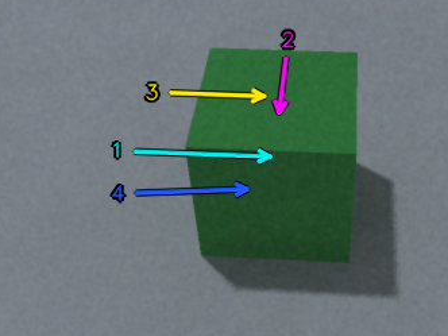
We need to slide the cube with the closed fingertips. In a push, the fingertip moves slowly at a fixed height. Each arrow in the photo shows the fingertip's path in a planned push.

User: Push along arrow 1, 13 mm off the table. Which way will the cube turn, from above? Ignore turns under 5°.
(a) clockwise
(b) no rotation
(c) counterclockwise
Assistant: a
